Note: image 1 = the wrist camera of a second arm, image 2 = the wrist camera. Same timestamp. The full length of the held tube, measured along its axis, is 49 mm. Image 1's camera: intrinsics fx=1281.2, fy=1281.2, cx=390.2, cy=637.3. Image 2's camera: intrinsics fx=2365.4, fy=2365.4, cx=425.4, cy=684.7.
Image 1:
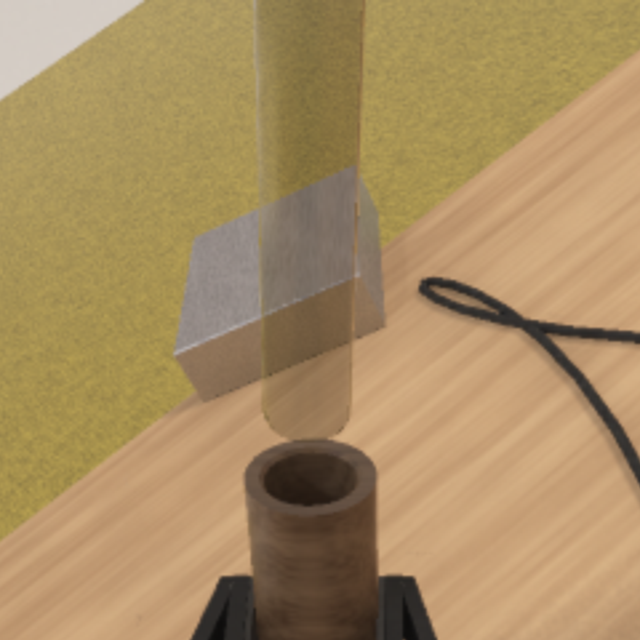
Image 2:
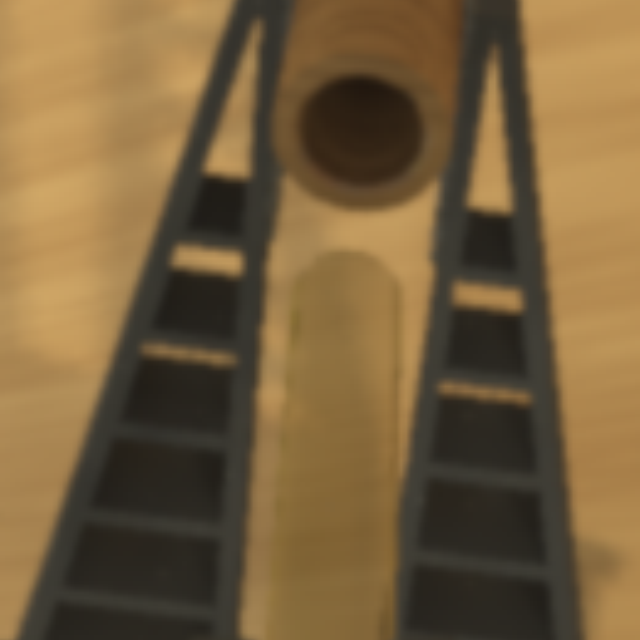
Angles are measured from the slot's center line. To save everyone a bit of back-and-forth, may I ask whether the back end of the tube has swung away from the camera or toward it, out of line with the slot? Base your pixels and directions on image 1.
Toward
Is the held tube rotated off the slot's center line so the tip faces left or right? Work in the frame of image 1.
left
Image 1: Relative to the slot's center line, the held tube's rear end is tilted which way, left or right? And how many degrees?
2.7° right
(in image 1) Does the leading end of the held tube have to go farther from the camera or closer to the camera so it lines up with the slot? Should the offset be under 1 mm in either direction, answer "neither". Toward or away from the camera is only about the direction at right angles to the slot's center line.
farther
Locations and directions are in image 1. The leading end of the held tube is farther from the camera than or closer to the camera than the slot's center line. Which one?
closer
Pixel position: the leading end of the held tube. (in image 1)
[307, 419]
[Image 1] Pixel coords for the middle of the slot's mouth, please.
[310, 475]
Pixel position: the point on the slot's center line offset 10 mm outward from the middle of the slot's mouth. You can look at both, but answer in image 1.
[306, 394]
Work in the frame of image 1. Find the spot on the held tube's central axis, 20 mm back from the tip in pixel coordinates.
[308, 224]
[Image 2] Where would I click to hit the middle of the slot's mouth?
[361, 134]
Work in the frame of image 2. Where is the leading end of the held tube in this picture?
[347, 290]
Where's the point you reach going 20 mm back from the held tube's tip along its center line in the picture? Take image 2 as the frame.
[339, 458]
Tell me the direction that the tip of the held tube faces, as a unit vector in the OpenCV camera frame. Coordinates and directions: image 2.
[0.01, -0.72, 0.70]
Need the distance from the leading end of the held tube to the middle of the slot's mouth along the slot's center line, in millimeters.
11.4
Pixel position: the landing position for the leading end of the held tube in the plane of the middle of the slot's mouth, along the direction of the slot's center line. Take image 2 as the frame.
[358, 211]
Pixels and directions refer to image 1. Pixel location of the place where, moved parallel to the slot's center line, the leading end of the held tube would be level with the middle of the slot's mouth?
[311, 514]
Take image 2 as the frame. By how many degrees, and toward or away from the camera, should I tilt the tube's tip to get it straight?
2.4 degrees, away from the camera.
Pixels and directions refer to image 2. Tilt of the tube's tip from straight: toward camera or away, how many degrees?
Toward, 2.4°
